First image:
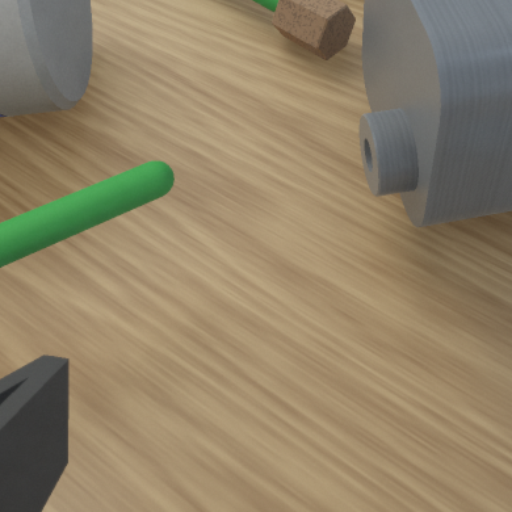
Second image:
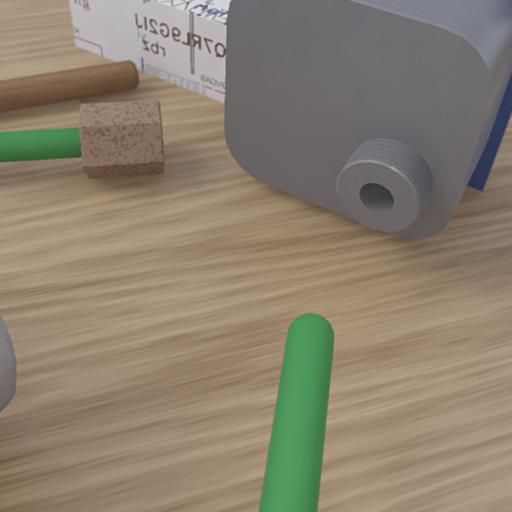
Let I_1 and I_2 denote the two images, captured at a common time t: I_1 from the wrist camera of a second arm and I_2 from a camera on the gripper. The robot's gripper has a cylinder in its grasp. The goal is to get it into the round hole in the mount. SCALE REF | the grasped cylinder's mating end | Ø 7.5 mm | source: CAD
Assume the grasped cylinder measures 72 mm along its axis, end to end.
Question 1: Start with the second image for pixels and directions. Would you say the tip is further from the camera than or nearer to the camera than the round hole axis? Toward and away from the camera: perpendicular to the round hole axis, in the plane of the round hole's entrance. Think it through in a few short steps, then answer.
The second image: tip at [313, 318], round hole at [376, 197]
The first image: tip at [172, 171], round hole at [368, 155]
Let g be the gap along the axis, d the offset away from the second image's camera, and s the offset to the right in the second image
s ≈ 1.6 mm
In the second image it looks 21.7 mm out along the axis: 0.68 g + 0.73 d - 0.01 s = 21.7
In the first image it looks 39.5 mm out along the axis: 0.98 g + 0.17 d - 0.08 s = 39.5
Solving: g = 42.1 mm, d = -9.4 mm
Answer: Nearer

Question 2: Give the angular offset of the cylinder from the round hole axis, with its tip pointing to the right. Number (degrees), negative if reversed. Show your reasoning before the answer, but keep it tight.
Tip at [313, 318]
20 mm back along its center line: [298, 433]
If it were straight, that would be at [252, 418]
The difference has a component of 46.8 px to the right
At about 7.28 px/mm, that's 46.8 / 7.28 = 6.4 mm
Its back end leans asin(6.4 / 20) = 19° that way, so its tip points to the left
Answer: -19
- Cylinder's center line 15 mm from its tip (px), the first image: [97, 203]
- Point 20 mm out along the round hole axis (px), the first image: [280, 168]
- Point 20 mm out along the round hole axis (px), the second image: [338, 258]
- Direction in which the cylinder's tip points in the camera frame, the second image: [0.15, -0.66, 0.73]
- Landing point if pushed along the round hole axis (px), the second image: [401, 172]
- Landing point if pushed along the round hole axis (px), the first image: [374, 141]

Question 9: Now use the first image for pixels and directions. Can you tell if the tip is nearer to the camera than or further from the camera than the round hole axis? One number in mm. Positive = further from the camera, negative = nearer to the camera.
-9.2
